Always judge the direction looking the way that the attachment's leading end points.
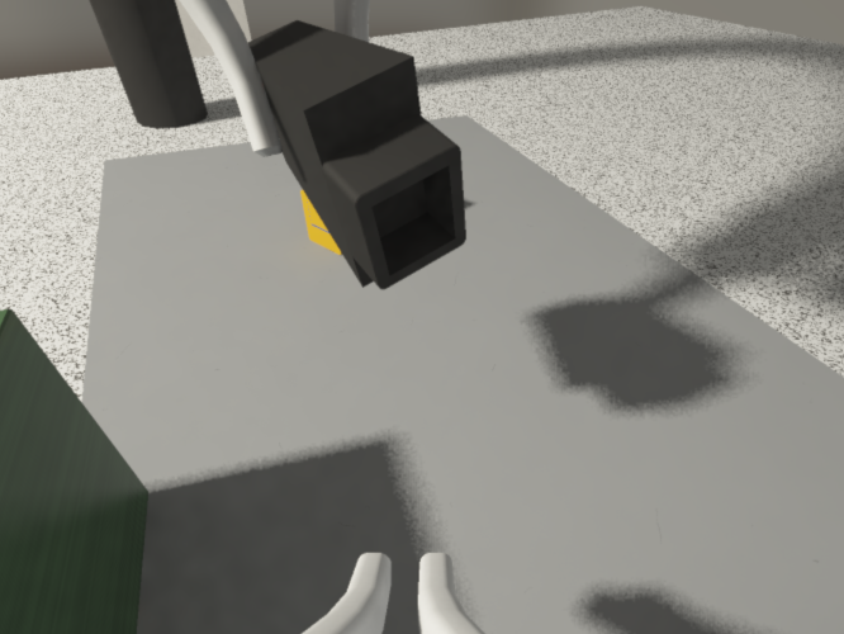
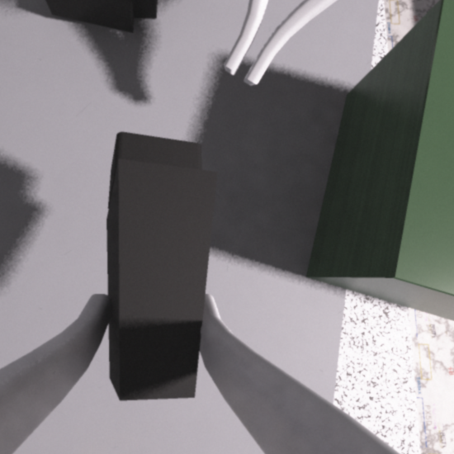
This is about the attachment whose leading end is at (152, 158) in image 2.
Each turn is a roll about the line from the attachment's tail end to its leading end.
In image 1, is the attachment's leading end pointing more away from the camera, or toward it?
toward
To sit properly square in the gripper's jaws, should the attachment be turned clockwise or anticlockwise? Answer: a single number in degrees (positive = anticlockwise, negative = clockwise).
+14
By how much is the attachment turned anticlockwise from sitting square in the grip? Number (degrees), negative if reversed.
-14
